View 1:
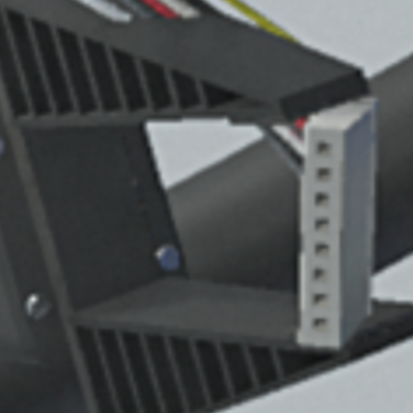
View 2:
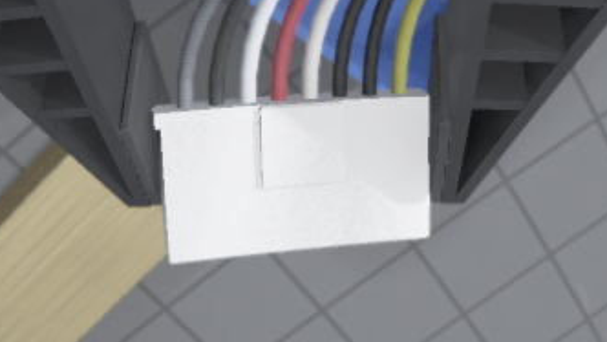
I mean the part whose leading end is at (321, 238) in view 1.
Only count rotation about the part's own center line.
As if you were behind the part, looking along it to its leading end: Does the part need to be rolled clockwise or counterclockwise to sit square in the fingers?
Clockwise
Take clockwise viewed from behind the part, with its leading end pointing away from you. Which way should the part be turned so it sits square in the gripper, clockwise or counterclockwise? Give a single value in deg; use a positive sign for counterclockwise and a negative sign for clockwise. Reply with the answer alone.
-17
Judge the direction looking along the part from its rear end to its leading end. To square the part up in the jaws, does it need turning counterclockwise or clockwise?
Clockwise
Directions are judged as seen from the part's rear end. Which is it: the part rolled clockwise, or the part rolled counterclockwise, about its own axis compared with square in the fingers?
Counterclockwise
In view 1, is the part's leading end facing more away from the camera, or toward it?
Toward
